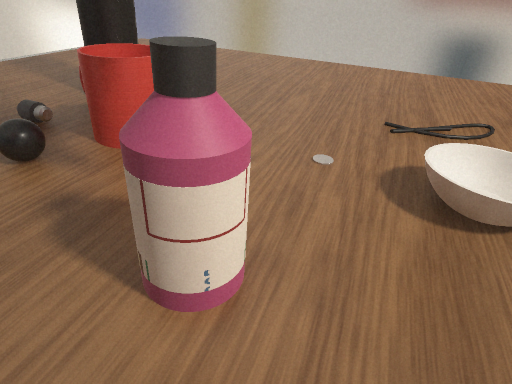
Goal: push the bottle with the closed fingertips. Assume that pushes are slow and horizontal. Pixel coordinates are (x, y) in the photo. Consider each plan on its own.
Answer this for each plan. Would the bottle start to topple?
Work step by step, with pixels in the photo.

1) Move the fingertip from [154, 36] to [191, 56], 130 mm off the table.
Center of mass: [191, 197]
The push is 130 mm up, and the edge of the base is 31 mm past the center of mass.
Tipping takes table friction over about 0.2, and most tables have more.
Answer: Yes

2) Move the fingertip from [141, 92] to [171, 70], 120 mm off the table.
Center of mass: [191, 197]
The push is 120 mm up, and the edge of the base is 31 mm past the center of mass.
Tipping takes table friction over about 0.3, and most tables have more.
Answer: Yes
